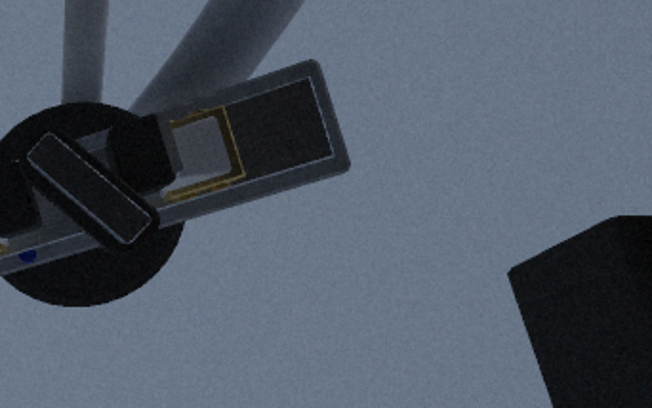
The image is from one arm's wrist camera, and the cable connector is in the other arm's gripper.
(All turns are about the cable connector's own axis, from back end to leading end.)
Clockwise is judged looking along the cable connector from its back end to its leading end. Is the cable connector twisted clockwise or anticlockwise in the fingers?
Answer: Clockwise
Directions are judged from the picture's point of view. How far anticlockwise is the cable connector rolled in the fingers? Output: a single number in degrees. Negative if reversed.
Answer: +31
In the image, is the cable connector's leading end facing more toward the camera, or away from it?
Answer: Toward
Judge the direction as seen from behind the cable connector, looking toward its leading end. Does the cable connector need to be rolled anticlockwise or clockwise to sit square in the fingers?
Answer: Anticlockwise
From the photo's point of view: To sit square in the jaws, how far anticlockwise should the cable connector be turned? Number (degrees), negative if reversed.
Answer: -31
